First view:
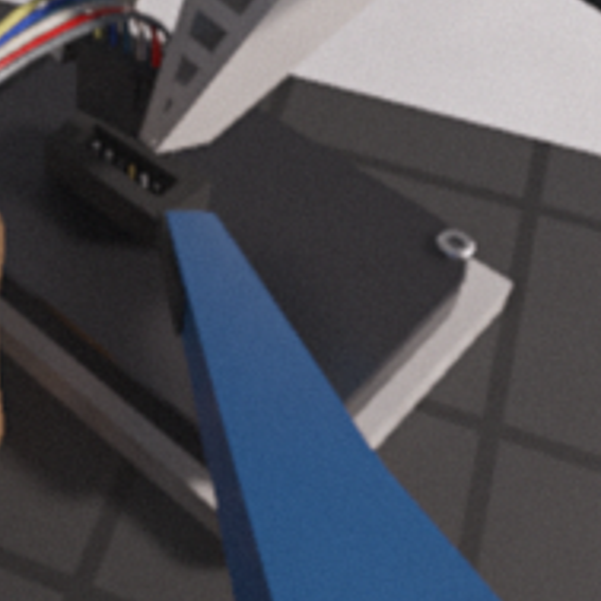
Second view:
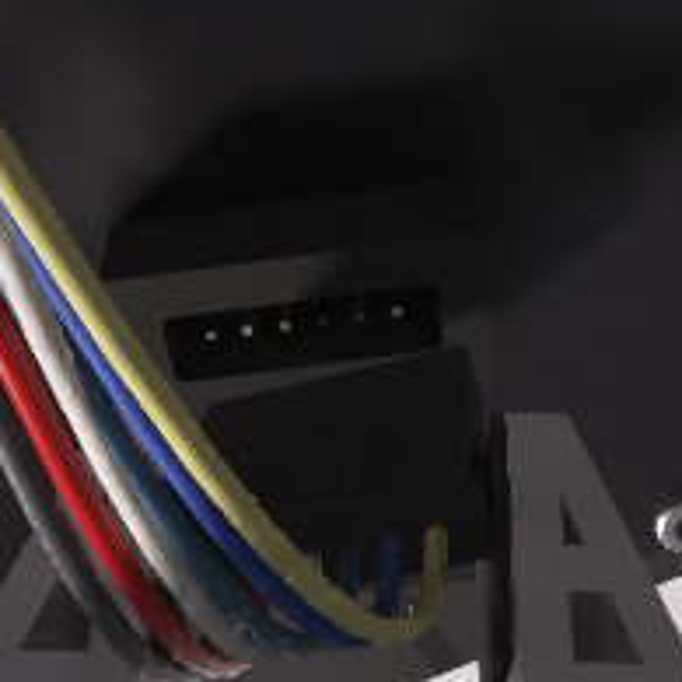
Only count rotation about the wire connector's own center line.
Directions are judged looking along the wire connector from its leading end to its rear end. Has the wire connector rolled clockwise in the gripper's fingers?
yes
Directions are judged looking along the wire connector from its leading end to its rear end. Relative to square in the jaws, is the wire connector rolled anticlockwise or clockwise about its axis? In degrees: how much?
clockwise, 18°
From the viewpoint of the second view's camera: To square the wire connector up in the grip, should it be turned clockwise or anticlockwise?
clockwise
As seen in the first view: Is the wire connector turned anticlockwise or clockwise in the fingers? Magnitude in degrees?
anticlockwise, 18°
